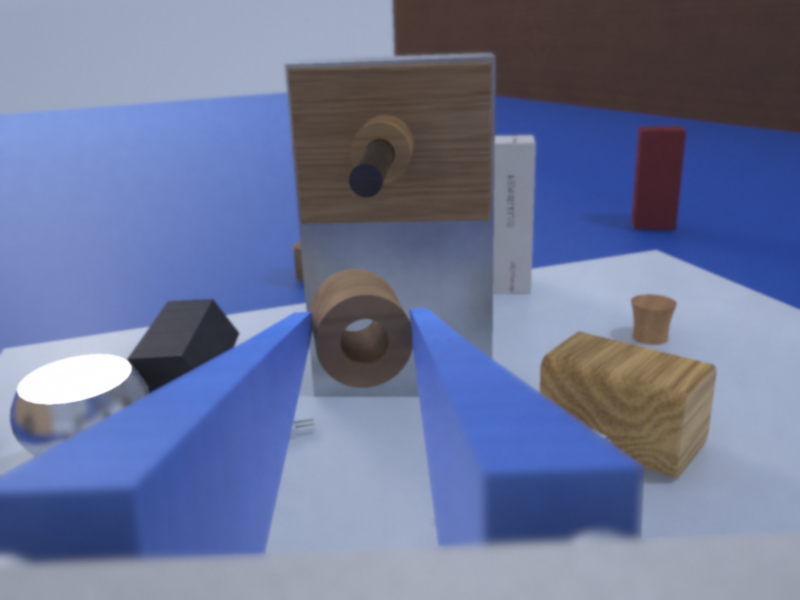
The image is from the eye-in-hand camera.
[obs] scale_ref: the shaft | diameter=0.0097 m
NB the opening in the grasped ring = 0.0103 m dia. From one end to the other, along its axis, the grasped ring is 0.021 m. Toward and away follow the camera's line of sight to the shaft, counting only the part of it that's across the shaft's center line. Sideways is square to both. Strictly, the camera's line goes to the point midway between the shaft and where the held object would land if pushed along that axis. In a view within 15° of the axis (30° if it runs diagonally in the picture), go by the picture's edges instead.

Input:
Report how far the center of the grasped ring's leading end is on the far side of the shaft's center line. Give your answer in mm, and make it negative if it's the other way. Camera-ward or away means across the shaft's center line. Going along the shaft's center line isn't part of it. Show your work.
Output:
Leading end at (354, 310), shaft at (365, 180)
Gap along the axis ≈ 45.5 mm
Pushed straight on, it lands at (373, 253)
Its miss has a component of 64.3 px farther from the camera
Scale that way ≈ 3.32 px/mm
Offset = 64.3 / 3.32 = 19.4 mm
So: 19.4

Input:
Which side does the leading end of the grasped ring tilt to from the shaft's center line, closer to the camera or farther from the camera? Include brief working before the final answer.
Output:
Leading end at (354, 310)
20 mm back along its center line: (364, 339)
If it were straight, that would be at (342, 345)
The difference has a component of 12.6 px closer to the camera
At about 4.27 px/mm, that's 12.6 / 4.27 = 3.0 mm
Its tail end leans asin(3.0 / 20) = 9° that way, so its leading end points farther from the camera
So: Farther

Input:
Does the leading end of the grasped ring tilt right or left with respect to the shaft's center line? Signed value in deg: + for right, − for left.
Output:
-11
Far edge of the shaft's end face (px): (359, 196)
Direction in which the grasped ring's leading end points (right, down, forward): [-0.16, -0.29, 0.94]
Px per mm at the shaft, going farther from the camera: 3.4
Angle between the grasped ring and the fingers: 9°
